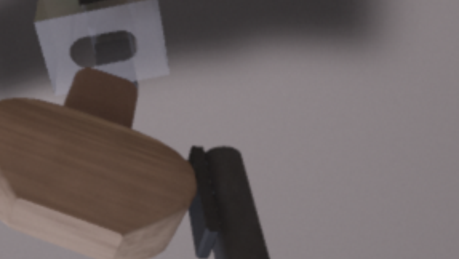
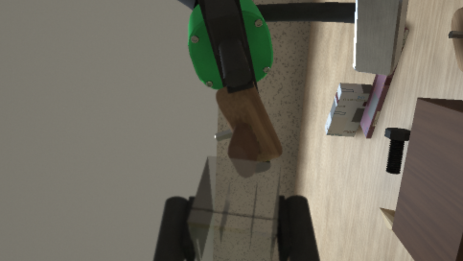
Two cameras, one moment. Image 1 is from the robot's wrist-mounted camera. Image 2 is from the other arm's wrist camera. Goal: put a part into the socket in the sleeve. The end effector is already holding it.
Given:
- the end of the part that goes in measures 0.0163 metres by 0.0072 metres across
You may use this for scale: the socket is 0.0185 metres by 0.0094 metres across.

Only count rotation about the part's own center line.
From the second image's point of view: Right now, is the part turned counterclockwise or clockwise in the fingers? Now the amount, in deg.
counterclockwise, 14°
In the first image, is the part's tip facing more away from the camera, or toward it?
away
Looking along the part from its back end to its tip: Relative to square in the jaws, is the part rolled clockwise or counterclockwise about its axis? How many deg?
clockwise, 14°
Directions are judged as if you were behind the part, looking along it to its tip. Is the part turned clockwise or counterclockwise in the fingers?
clockwise
